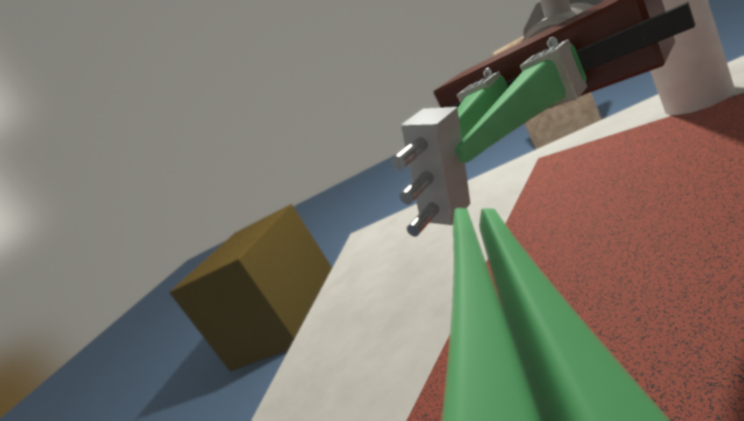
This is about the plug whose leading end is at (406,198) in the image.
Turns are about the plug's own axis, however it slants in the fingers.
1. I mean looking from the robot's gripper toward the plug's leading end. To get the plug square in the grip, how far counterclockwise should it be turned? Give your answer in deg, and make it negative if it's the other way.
-19
